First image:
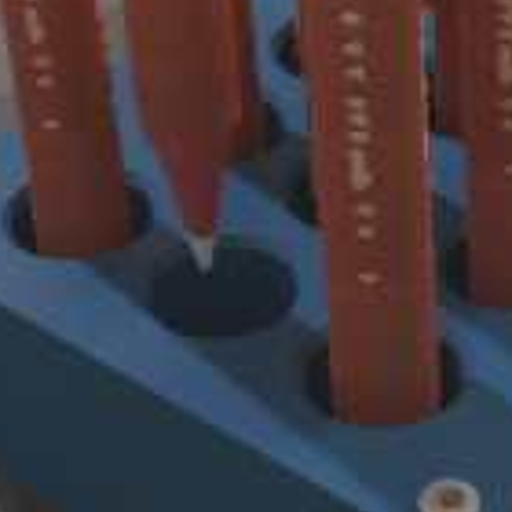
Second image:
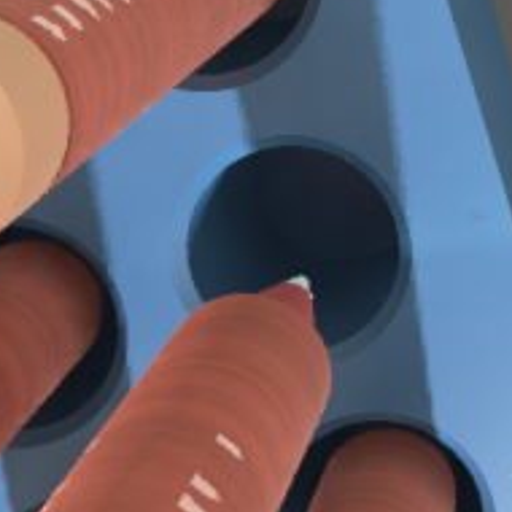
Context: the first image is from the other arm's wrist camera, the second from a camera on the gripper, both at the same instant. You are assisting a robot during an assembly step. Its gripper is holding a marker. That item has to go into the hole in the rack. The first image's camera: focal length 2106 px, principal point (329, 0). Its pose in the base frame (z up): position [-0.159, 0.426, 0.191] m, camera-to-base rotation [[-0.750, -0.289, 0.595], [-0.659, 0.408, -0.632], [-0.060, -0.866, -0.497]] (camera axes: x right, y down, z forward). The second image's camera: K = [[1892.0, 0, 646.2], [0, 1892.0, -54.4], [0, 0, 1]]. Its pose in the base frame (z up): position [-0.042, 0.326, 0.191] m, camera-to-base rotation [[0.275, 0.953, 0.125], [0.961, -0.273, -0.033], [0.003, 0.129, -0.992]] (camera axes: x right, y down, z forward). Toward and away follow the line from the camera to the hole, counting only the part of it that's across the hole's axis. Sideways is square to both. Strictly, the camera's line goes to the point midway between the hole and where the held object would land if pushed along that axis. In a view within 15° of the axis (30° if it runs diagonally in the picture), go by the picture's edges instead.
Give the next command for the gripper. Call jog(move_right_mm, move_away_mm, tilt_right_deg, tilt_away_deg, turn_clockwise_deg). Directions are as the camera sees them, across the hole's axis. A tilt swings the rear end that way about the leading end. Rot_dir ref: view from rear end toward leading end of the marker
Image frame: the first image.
jog(2.0, -1.2, 0, 0, 0)
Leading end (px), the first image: (205, 266)
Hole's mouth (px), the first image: (223, 284)
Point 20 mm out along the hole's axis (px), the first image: (209, 150)
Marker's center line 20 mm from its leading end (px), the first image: (190, 132)
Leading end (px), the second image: (301, 283)
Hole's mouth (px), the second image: (290, 253)
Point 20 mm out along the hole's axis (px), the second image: (242, 329)
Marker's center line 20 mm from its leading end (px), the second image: (253, 364)
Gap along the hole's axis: 2 mm
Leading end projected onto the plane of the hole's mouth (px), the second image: (305, 276)
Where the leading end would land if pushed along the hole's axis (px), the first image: (207, 280)
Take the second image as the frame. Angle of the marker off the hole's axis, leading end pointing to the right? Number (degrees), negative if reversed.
0
